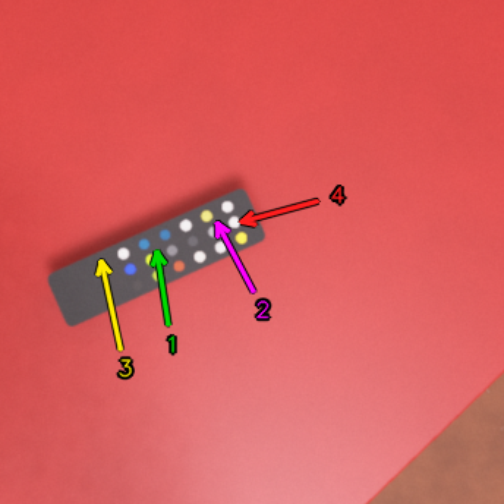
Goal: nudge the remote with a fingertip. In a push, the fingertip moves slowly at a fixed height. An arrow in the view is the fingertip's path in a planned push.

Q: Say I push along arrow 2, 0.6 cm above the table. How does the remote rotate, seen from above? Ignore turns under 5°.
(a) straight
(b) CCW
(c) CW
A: b
